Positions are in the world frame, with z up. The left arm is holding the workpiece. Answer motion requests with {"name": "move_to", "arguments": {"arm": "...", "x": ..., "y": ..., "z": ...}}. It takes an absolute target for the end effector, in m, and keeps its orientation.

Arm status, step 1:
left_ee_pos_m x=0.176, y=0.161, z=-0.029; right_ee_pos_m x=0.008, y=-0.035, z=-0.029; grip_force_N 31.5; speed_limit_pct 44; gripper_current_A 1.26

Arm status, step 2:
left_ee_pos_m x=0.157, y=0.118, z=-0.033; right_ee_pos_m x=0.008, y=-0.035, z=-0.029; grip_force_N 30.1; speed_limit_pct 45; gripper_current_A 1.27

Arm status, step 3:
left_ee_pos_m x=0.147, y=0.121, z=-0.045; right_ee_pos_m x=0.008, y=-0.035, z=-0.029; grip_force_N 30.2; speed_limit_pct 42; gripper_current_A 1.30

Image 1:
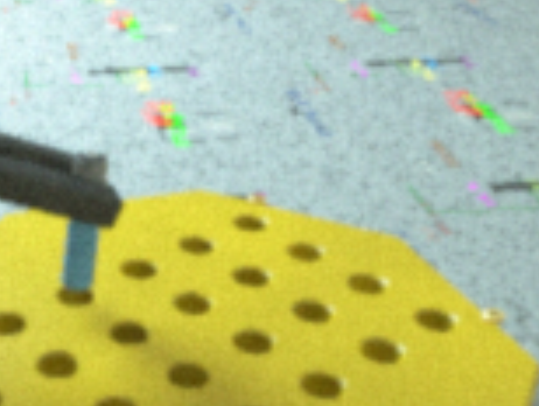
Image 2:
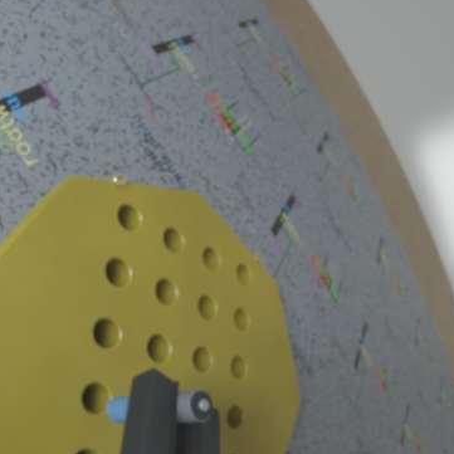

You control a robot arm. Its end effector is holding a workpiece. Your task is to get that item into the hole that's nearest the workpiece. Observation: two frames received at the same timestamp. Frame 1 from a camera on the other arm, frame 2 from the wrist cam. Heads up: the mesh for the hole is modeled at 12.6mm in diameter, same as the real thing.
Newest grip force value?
30.2 N
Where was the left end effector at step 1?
x=0.176, y=0.161, z=-0.029
